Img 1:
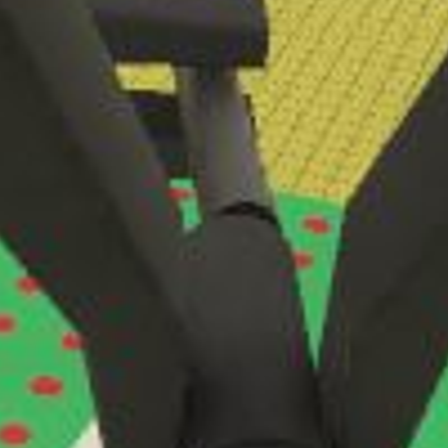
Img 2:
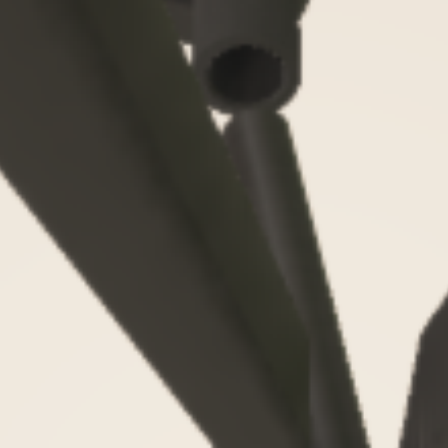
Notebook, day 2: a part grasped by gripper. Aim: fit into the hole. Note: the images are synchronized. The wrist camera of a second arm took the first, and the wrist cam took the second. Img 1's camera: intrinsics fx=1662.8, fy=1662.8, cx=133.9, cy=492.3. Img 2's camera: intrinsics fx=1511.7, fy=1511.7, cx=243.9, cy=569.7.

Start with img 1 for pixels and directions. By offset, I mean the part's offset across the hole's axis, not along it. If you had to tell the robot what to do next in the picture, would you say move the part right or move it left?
I'd say move it left.

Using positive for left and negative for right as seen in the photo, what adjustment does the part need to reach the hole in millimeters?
+1.3 mm

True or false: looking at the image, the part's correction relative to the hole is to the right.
False

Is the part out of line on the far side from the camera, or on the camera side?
On the far side from the camera, 1.0 mm.

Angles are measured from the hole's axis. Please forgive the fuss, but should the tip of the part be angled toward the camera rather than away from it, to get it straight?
No

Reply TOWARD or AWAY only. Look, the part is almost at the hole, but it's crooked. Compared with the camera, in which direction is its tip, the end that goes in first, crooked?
TOWARD

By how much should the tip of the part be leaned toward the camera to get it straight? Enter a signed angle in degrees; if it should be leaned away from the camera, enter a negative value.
-10°

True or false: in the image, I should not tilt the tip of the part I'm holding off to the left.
False

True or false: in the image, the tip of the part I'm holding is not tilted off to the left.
True
